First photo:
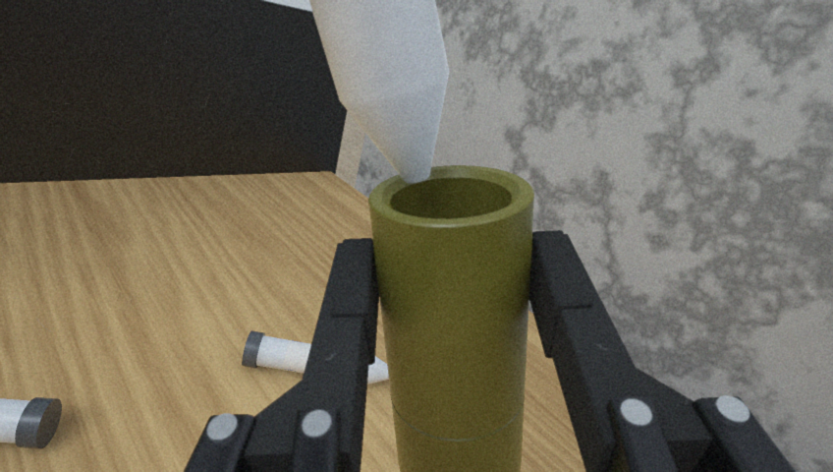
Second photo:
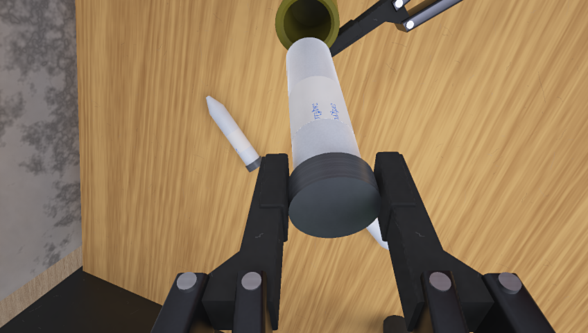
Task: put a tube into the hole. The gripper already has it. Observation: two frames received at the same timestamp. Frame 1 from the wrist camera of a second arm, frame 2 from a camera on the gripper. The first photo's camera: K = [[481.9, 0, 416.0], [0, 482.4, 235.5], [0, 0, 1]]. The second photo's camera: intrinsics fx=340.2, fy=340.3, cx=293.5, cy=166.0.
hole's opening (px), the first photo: [450, 190]
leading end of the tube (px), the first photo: [417, 177]
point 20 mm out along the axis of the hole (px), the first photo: [447, 102]
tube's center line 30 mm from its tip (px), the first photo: [385, 49]
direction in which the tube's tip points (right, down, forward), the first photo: [0.23, 0.86, 0.45]
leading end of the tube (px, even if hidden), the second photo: [305, 42]
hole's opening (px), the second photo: [307, 25]
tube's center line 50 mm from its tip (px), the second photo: [312, 84]
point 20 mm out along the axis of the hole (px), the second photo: [305, 34]
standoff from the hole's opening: 1 mm
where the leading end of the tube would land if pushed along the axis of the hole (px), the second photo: [305, 42]
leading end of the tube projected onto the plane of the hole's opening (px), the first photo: [417, 183]

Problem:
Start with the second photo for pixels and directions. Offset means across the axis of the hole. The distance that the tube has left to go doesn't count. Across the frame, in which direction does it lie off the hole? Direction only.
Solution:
left

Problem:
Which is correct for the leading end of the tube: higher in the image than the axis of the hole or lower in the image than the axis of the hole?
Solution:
lower

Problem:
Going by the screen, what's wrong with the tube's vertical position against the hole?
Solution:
It's low

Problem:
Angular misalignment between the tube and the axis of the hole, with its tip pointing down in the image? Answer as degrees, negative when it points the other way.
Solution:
-7

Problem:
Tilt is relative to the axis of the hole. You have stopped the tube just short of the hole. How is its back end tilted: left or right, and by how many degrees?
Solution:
Right, 7°

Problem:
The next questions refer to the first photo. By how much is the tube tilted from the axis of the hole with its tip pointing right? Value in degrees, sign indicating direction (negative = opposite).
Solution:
10

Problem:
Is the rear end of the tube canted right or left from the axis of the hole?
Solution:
left
